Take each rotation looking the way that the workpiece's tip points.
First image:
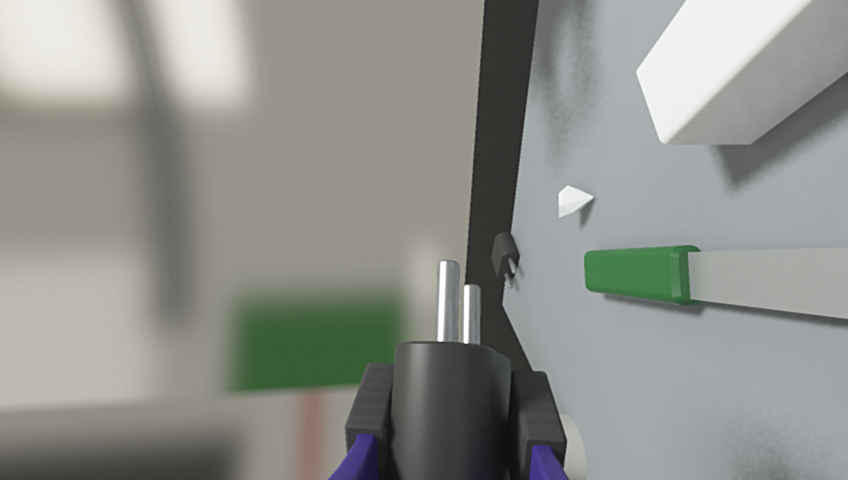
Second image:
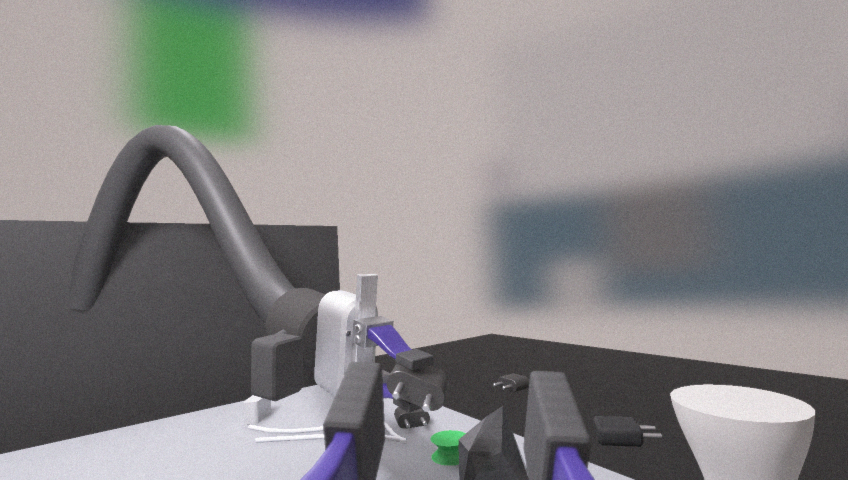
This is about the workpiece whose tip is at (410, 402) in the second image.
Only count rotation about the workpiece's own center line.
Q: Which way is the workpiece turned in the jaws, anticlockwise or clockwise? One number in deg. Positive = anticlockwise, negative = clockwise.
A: 15
